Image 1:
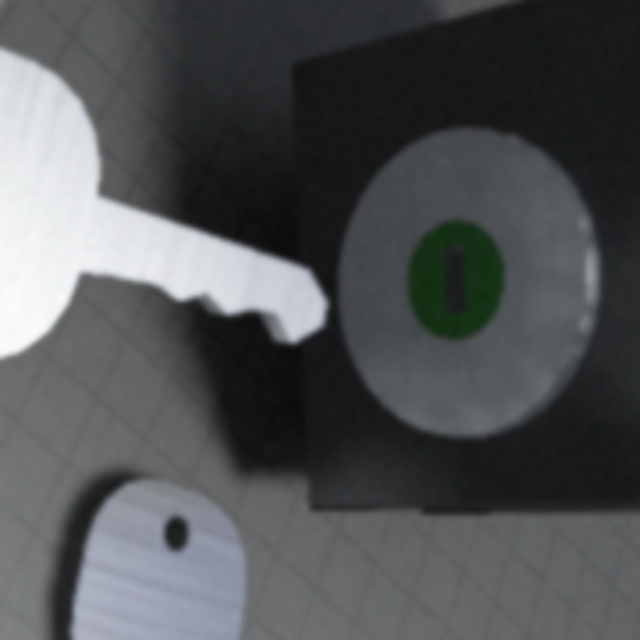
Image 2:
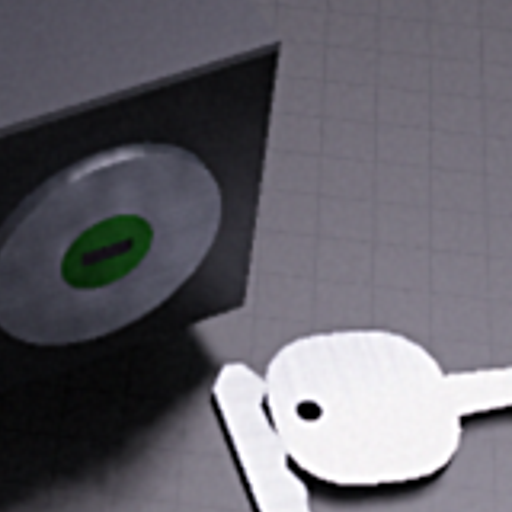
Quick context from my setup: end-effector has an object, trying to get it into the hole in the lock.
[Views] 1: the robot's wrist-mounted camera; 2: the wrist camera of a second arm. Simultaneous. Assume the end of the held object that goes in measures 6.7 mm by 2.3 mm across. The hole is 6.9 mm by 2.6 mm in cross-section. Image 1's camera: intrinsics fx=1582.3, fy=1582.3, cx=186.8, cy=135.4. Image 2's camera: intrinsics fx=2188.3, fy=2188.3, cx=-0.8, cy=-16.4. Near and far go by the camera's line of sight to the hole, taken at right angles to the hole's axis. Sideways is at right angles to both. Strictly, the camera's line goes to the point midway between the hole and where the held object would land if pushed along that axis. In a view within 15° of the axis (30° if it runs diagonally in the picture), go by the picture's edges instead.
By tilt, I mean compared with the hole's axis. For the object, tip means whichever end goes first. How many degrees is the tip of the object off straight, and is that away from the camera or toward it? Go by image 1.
5°, toward the camera
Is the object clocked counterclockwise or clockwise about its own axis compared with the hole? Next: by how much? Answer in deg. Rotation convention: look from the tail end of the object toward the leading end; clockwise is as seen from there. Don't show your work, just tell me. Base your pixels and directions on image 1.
10° clockwise
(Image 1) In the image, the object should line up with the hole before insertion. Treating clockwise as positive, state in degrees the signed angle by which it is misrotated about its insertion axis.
+10°
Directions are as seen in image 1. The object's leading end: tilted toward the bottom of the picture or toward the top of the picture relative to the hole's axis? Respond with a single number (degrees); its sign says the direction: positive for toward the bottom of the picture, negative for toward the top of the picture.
9
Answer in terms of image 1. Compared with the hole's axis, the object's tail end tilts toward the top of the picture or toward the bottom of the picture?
up
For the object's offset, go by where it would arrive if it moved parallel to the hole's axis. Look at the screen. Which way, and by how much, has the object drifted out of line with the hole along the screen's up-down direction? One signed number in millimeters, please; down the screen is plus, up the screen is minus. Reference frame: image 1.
+4.7 mm
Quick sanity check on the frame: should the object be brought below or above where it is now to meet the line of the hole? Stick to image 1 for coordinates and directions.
Above
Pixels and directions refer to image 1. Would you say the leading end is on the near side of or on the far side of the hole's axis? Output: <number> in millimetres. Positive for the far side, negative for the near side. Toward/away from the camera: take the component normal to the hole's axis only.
-1.3
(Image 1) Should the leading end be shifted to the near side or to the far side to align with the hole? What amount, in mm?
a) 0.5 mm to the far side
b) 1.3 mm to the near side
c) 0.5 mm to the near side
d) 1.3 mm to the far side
d
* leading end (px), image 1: [314, 313]
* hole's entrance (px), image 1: [454, 280]
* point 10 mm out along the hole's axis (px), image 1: [393, 272]
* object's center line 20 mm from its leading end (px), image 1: [151, 259]
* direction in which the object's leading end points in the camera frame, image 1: [0.75, 0.29, 0.59]
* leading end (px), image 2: [230, 371]
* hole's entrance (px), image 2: [106, 252]
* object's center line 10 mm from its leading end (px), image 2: [258, 443]
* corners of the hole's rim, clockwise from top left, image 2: [81, 253], [132, 236], [131, 250], [80, 267]
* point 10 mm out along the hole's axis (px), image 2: [144, 310]
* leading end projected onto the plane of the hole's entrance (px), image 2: [142, 238]
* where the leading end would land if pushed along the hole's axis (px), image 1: [460, 326]
